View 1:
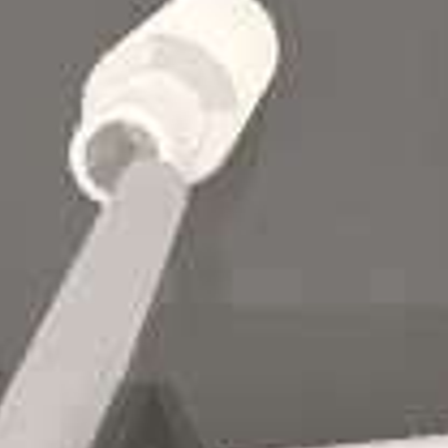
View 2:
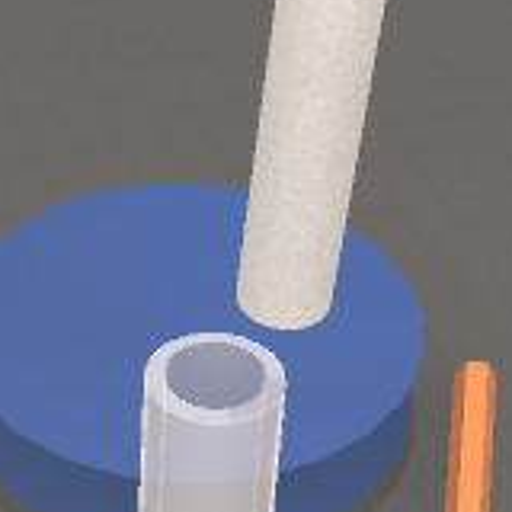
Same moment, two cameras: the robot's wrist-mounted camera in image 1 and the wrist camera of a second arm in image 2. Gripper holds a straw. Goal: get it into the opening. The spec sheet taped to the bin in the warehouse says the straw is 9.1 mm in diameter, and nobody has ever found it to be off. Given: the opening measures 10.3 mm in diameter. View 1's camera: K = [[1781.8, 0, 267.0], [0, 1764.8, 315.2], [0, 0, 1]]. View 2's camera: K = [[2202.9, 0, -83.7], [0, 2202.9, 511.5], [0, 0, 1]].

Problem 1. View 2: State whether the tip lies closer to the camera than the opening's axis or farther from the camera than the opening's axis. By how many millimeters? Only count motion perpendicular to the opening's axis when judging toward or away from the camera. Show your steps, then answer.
View 2: tip at [283, 297], opening at [215, 375]
View 1: tip at [152, 192], opening at [121, 158]
Let g be the gap along the axis, d the offset away from view 2's camera, and s the offset to the right in view 2
s ≈ 6.0 mm
In view 2 it looks 7.8 mm out along the axis: 0.76 g + 0.66 d - 0.01 s = 7.8
In view 1 it looks 0.9 mm out along the axis: 0.26 g - 0.87 d - 0.41 s = 0.9
Solving: g = 10.9 mm, d = -0.6 mm
So: closer, 0.6 mm

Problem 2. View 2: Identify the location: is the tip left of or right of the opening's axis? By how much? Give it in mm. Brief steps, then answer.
Tip at [283, 297], opening at [215, 375]
Gap along the axis ≈ 11.0 mm
Pushed straight in, it lands at [275, 383]
Its miss has a component of 60.6 px right
Scale that way ≈ 10.09 px/mm
Offset = 60.6 / 10.09 = 6.0 mm
So: right, 6.0 mm

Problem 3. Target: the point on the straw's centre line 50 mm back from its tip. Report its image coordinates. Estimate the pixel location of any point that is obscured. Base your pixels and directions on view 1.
[92, 326]

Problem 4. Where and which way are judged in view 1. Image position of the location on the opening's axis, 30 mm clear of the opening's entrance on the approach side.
[78, 210]

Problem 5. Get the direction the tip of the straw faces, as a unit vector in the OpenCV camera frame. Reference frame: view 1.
[0.06, -0.33, 0.94]

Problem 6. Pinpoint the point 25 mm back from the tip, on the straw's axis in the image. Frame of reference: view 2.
[317, 84]

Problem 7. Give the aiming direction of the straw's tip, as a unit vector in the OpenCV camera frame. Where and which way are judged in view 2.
[0.00, 0.68, 0.73]

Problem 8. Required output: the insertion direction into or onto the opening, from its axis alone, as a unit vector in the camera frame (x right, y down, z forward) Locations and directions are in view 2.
[0.04, 0.71, 0.70]

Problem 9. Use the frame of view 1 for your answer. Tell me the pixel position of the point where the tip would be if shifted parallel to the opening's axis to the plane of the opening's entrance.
[164, 174]
